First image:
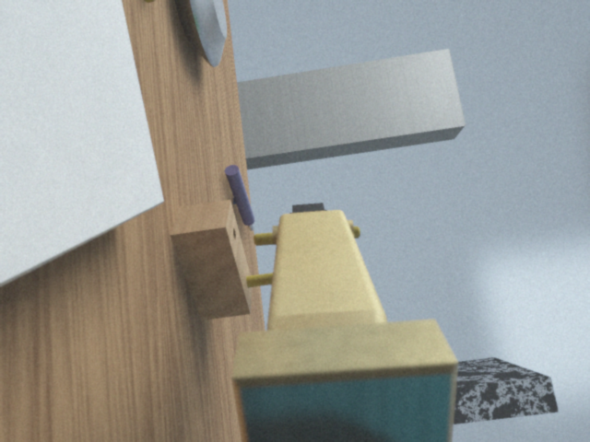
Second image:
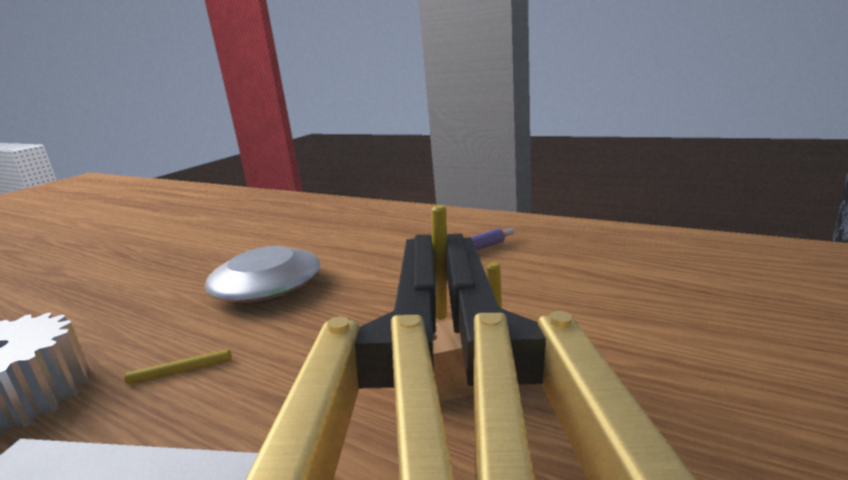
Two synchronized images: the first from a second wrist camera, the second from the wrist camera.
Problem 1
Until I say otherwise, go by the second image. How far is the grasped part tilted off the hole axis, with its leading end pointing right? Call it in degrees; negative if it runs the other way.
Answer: -4
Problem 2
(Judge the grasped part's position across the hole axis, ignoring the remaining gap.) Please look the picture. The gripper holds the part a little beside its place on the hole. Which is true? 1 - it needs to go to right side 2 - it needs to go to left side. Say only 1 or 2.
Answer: 2
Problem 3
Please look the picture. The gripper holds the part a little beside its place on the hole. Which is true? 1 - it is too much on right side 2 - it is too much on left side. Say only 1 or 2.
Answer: 1
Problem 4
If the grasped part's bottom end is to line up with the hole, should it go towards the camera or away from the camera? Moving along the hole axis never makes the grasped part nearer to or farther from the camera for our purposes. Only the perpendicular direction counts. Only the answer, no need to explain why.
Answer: Towards
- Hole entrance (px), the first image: (234, 234)
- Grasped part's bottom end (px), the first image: (254, 239)
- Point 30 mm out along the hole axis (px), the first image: (317, 222)
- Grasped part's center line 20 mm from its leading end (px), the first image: (309, 235)
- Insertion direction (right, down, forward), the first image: [-0.99, 0.14, 0.05]
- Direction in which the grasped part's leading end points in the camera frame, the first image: [-1.00, 0.08, 0.02]
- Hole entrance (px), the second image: (430, 337)
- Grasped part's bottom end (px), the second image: (440, 317)
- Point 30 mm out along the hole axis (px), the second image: (422, 254)
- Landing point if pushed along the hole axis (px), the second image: (441, 334)
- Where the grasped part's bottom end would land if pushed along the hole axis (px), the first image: (237, 242)
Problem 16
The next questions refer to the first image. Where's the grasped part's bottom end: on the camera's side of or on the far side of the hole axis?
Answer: Far side
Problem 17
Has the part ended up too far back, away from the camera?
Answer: Yes
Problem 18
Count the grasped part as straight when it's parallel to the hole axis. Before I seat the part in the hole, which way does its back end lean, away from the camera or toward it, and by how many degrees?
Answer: Away from the camera, by 2 degrees.
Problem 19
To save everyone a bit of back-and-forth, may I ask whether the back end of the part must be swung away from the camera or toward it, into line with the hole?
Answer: Toward
